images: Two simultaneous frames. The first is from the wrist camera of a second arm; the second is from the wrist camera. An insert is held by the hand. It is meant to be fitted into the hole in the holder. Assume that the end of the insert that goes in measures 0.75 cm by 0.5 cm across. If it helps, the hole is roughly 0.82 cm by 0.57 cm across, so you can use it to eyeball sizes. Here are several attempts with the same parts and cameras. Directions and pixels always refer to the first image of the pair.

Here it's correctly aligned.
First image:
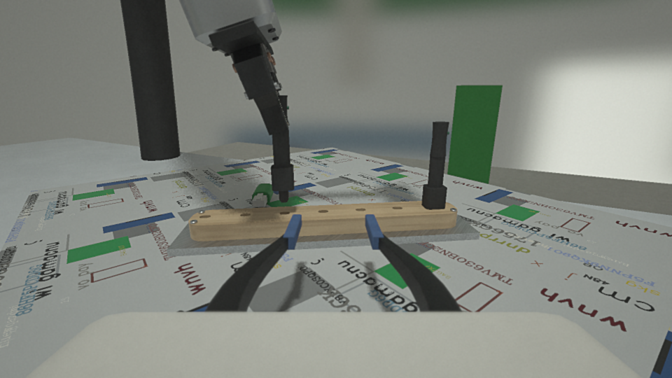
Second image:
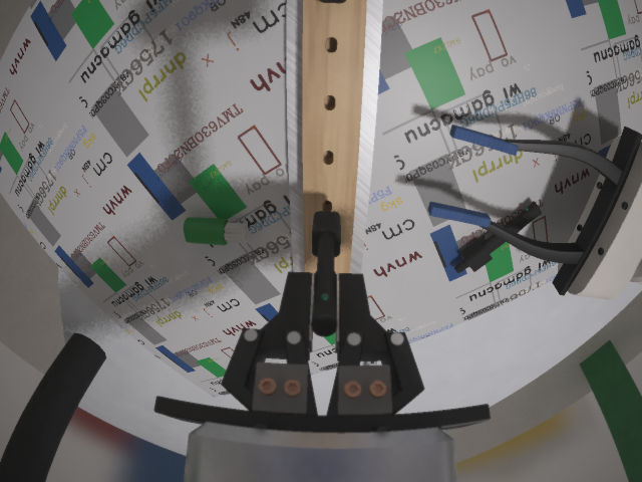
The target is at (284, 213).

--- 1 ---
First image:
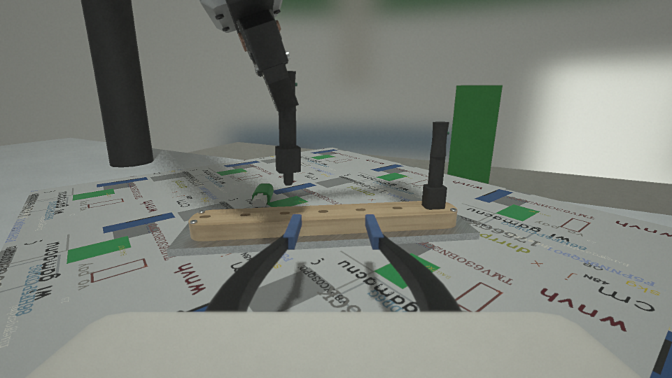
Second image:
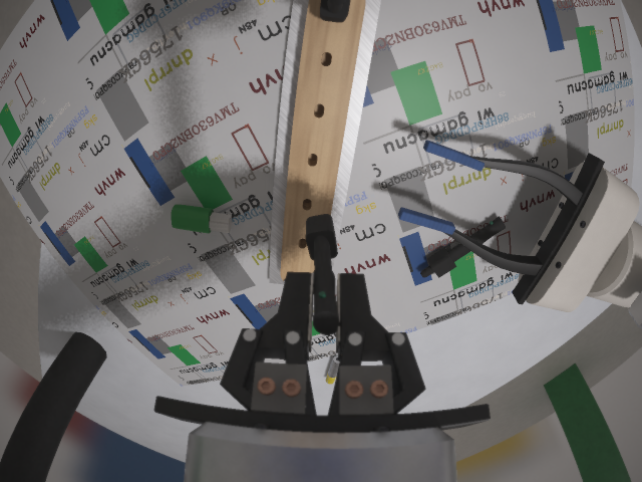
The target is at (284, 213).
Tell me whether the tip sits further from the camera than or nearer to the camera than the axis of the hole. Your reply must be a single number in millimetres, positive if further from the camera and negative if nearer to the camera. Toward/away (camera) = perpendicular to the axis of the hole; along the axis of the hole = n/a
-8
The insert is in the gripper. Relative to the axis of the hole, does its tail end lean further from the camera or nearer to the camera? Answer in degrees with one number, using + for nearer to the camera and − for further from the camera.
2
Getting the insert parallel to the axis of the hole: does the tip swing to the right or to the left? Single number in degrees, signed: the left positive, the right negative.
-2
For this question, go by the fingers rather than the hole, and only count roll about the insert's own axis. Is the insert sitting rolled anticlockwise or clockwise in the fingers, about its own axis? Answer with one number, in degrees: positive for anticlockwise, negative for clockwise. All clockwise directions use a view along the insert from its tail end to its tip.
11
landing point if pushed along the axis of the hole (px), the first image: (290, 216)
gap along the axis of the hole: 25 mm

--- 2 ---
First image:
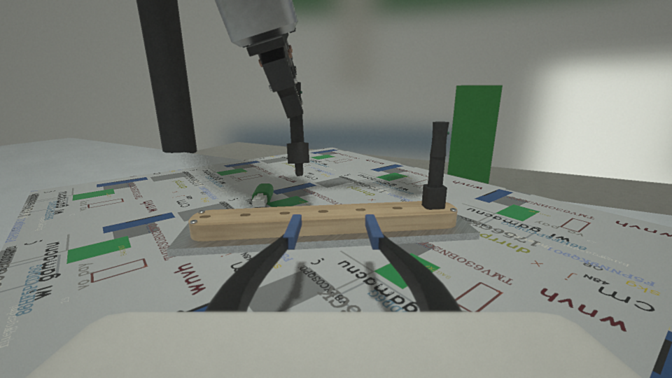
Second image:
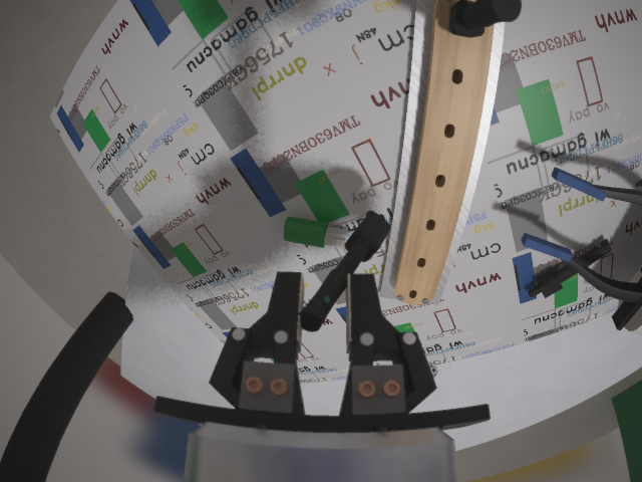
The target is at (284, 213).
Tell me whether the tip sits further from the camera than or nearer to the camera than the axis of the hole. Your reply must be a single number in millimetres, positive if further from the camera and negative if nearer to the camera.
31
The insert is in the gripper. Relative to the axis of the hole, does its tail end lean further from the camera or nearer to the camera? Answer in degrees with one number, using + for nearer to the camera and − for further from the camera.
-15
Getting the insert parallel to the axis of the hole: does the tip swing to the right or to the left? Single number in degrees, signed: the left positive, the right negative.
1
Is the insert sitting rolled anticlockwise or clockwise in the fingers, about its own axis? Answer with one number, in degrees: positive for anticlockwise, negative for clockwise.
-28
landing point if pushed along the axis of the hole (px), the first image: (300, 198)
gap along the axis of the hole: 21 mm

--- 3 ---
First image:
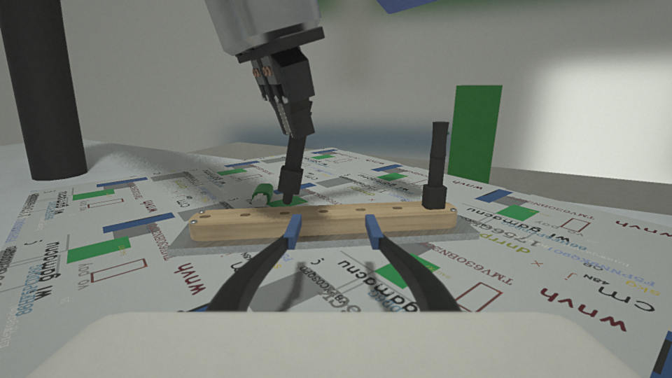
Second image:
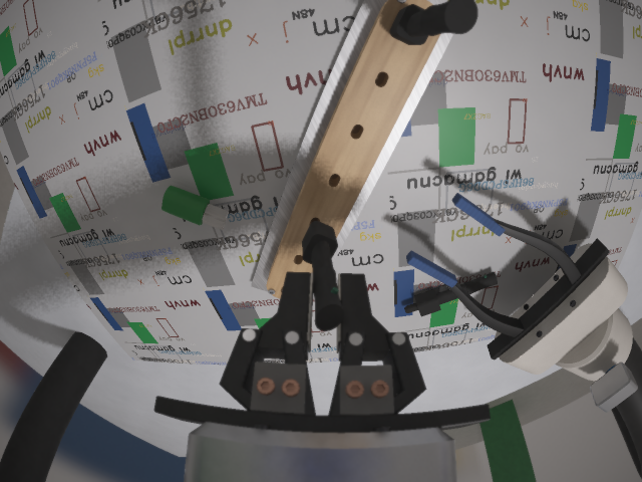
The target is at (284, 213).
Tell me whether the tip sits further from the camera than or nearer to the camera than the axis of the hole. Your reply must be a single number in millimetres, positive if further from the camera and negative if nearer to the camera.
-1
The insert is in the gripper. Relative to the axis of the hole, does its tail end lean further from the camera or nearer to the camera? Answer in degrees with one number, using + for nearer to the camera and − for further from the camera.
2
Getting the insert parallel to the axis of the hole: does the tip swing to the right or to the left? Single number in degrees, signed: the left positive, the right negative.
-11
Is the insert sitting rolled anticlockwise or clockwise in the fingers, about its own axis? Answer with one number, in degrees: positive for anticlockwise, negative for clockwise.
-25
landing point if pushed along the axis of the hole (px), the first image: (287, 213)
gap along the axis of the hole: 8 mm
